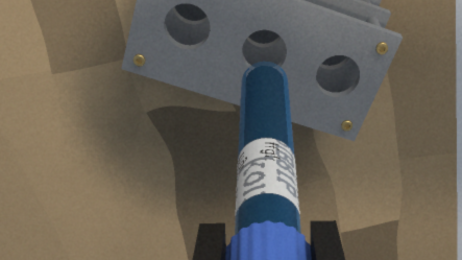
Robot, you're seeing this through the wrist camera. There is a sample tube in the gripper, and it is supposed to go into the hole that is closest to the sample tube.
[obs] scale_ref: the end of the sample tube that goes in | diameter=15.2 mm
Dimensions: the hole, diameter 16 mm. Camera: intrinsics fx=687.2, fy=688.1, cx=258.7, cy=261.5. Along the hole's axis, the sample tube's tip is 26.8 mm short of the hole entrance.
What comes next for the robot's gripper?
It's lined up and straight, so push it straight in.
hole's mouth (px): (264, 52)
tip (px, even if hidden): (264, 82)
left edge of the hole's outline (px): (241, 52)
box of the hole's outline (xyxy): [241, 29, 286, 73]
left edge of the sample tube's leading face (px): (243, 83)
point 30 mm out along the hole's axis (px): (265, 86)
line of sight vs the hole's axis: 21 degrees
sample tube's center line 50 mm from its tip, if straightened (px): (266, 158)
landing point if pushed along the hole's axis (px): (264, 52)
